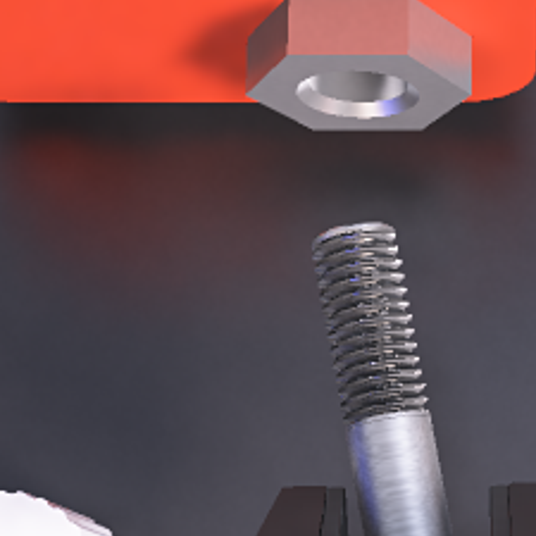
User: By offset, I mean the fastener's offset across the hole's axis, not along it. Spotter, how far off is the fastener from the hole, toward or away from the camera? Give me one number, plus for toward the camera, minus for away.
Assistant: +1.5 mm
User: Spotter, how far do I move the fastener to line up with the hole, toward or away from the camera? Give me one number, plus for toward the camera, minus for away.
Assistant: -1.5 mm
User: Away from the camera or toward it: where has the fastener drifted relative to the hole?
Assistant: Toward it
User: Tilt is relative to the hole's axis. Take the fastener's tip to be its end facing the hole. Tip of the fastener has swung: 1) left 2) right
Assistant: 1
